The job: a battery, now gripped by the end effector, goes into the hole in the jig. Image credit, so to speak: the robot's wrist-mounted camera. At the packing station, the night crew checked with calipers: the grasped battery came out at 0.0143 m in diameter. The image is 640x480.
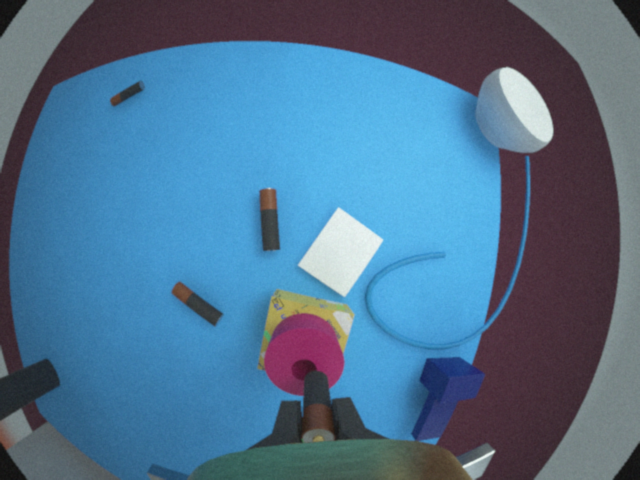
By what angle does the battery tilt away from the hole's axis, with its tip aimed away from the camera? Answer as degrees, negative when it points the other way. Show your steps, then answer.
If it were straight, the battery would be seen about 32° from end-on
It's seen about 33° from end-on
Its rear end leans 33 - 32 = 1° away from the camera, so its tip points towards the camera
=> -1

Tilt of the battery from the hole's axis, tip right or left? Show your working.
Tip at (316, 380)
50 mm back along its center line: (318, 438)
If it were straight, that would be at (322, 437)
The difference has a component of 3.7 px left
At about 2.41 px/mm, that's 3.7 / 2.41 = 1.5 mm
Its rear end leans asin(1.5 / 50) = 2° that way, so its tip points right
=> right

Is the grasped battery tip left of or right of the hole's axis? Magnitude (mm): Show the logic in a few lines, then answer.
Tip at (316, 380), hole at (304, 370)
Gap along the axis ≈ 6.3 mm
Pushed straight in, it lands at (315, 374)
Its miss has a component of 11.3 px right
Scale that way ≈ 1.62 px/mm
Offset = 11.3 / 1.62 = 7.0 mm
=> right, 7.0 mm

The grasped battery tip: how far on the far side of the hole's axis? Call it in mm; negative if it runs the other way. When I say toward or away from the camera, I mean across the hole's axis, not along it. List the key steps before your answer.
Tip at (316, 380), hole at (304, 370)
Gap along the axis ≈ 6.3 mm
Pushed straight in, it lands at (315, 374)
Its miss has a component of 5.1 px away from the camera
Scale that way ≈ 1.32 px/mm
Offset = 5.1 / 1.32 = 3.9 mm
=> 3.9
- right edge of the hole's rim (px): (317, 369)
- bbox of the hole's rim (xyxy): [291, 359, 316, 380]
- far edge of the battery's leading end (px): (316, 389)
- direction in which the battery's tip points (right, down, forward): [-0.03, 0.02, 1.00]
